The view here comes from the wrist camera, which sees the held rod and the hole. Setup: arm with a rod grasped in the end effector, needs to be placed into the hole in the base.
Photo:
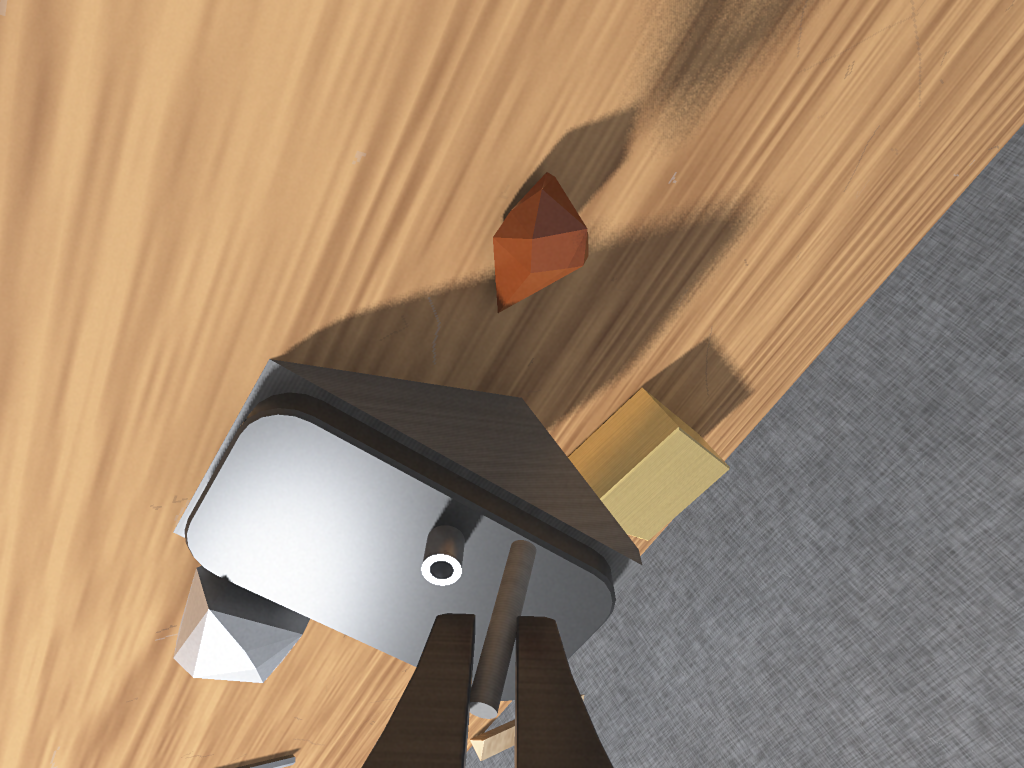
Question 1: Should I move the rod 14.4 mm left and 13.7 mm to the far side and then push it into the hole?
Not yet. Swing the rod's back end 11° right and 13° to the near side, pivoting on its tip. Then make that move, and push it straight in.

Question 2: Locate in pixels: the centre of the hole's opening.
[441, 570]

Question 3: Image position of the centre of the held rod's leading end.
[523, 548]

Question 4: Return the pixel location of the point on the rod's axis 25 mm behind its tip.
[487, 687]

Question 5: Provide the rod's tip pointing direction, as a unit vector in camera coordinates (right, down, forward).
[0.22, -0.61, 0.76]

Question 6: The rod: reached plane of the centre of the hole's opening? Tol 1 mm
no

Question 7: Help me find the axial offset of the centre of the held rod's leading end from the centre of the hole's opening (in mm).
8.6 mm

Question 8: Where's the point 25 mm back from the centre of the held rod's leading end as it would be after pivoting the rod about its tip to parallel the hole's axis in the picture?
[524, 669]

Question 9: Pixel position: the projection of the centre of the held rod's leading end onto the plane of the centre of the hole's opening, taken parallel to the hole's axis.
[523, 517]

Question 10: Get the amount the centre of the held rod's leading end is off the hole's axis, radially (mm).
19.9 mm
